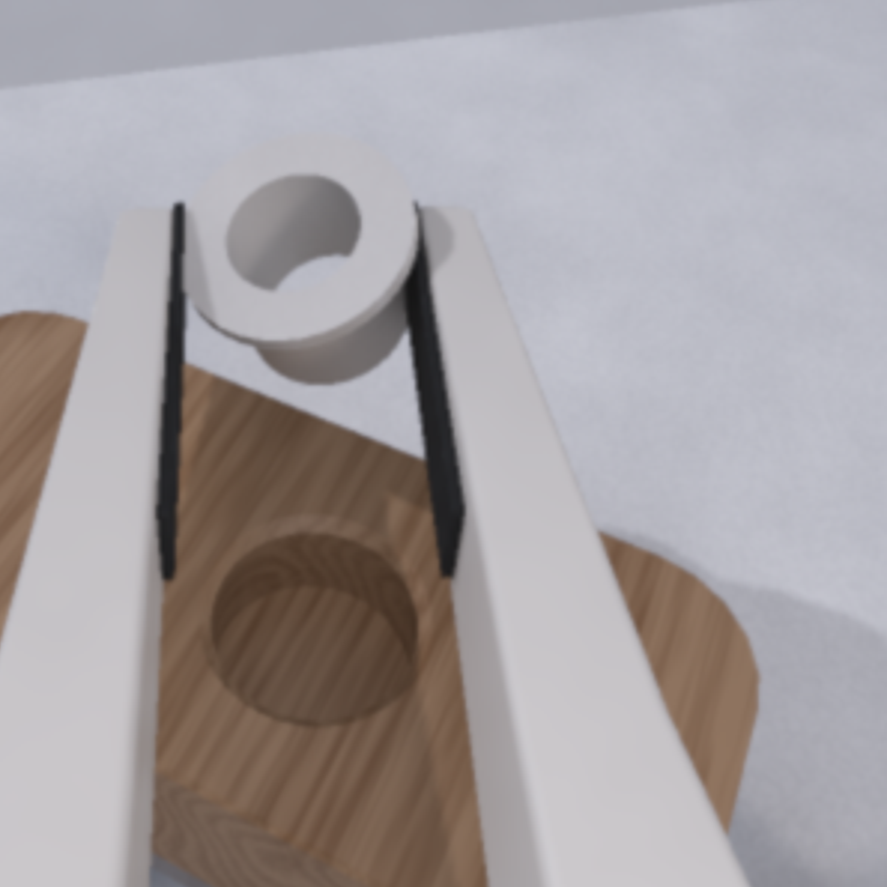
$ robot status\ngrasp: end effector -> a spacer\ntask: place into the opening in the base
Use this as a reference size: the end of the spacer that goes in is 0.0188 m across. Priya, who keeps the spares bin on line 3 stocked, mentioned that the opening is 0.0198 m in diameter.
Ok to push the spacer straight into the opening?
Not yet. Tilt the spacer's upper end 15 degrees right and 14 degrees away from the camera, pivoting on its bottom. Move the spacer 35 mm towards the camera. Then slide it straight in.
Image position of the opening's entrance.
(314, 613)
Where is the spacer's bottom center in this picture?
(329, 310)
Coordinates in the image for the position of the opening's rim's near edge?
(309, 713)
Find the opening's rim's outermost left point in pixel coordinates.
(211, 606)
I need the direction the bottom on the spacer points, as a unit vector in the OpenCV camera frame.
[0.27, 0.57, 0.78]
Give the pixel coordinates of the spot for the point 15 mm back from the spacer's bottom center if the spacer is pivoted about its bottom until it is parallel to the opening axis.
(334, 211)
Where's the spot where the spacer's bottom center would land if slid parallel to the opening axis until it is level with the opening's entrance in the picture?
(327, 340)
